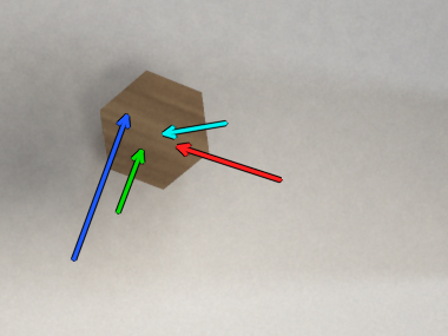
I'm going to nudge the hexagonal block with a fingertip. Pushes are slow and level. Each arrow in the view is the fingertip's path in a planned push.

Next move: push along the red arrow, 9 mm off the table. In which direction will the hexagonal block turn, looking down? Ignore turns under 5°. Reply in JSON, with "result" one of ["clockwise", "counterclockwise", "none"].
{"result": "none"}
